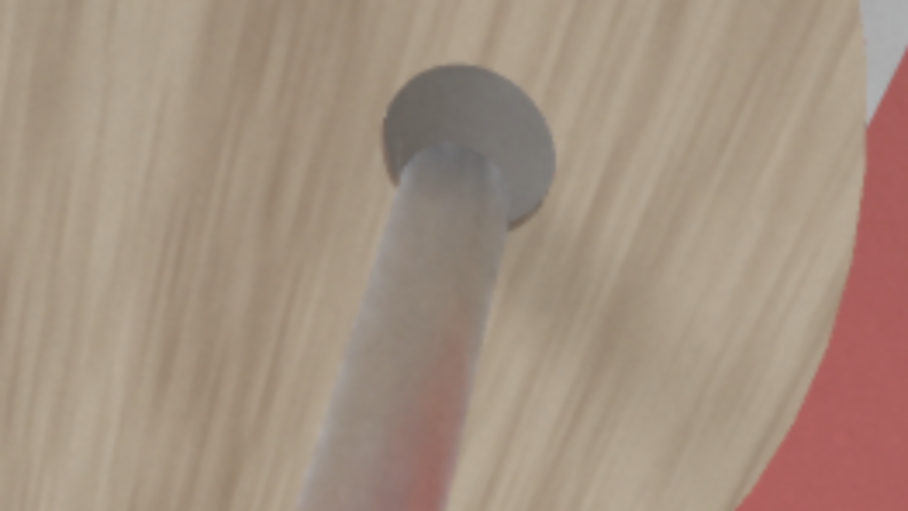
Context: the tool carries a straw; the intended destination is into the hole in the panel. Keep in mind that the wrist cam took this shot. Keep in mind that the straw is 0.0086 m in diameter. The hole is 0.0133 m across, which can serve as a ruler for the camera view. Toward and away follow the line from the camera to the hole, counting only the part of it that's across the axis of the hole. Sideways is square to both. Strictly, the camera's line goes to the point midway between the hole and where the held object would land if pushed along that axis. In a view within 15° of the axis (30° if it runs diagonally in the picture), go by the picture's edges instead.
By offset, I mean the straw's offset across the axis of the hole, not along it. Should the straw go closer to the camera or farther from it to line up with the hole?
Closer
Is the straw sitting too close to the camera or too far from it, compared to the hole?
Too far
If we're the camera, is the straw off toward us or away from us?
away from us
